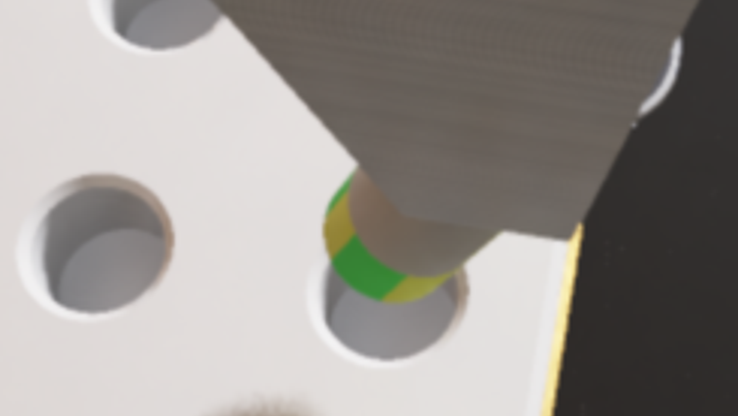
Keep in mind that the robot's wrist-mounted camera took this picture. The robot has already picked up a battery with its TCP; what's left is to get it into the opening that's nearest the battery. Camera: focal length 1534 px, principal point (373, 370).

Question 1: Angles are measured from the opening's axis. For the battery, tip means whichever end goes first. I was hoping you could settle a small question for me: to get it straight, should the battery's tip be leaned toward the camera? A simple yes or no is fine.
Yes

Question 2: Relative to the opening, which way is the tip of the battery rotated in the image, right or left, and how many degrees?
Left, 20 degrees

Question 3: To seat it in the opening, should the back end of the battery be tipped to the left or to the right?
left

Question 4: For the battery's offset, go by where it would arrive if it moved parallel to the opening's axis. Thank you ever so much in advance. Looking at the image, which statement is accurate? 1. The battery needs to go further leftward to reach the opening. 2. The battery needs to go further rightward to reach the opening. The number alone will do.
1

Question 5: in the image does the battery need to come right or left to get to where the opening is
left

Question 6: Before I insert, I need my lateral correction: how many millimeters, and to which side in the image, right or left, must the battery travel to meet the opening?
1.0 mm, left
